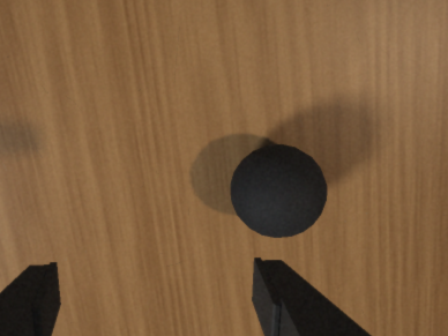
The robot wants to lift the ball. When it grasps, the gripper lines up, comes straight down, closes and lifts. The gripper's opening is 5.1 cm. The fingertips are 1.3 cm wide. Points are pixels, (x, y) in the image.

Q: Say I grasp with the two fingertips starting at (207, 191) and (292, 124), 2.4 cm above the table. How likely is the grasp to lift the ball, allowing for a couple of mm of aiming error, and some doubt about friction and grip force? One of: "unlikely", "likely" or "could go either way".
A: unlikely
